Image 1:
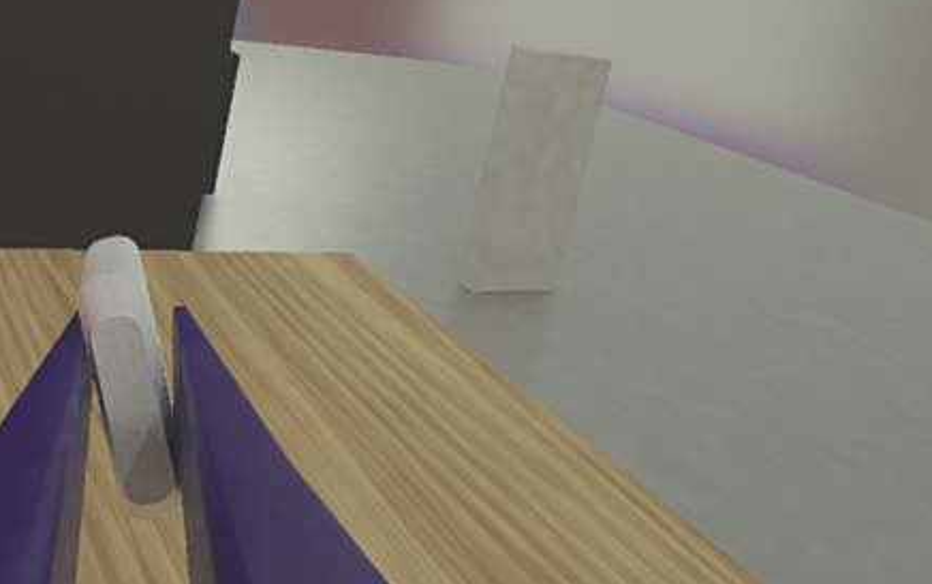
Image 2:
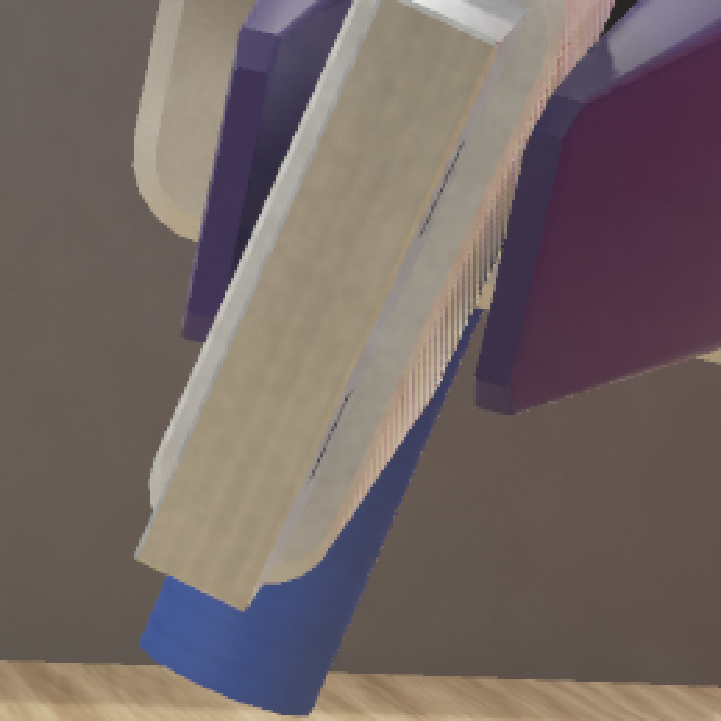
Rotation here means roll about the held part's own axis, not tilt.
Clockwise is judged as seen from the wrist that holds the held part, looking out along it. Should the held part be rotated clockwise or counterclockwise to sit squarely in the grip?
clockwise
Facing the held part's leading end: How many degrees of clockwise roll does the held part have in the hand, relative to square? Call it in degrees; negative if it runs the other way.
+13
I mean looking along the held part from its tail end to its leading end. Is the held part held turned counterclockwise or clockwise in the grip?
counterclockwise
